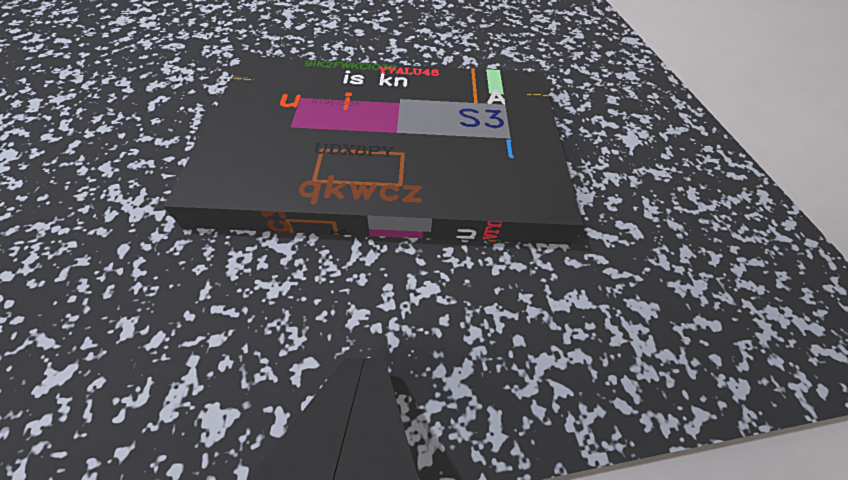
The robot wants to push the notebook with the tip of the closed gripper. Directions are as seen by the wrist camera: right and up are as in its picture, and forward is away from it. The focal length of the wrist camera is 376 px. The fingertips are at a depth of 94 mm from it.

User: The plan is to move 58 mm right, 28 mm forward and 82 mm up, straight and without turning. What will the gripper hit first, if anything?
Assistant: Nothing

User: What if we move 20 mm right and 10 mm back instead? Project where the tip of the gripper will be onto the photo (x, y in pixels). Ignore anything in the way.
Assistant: (449, 388)
